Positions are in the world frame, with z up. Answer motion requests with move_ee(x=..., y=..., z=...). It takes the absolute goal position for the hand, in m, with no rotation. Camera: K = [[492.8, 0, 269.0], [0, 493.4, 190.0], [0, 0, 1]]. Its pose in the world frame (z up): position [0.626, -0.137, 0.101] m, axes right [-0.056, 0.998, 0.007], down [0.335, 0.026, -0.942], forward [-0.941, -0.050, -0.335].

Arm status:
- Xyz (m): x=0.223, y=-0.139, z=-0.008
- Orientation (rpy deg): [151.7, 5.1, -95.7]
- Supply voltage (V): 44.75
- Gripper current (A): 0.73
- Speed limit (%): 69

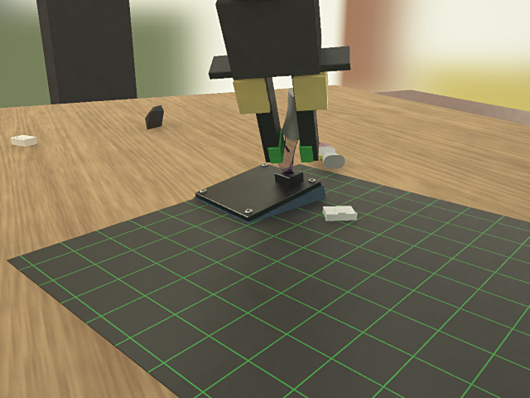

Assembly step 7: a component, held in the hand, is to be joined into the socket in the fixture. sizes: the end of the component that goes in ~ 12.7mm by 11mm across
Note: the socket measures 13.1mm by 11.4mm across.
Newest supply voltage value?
44.75 V
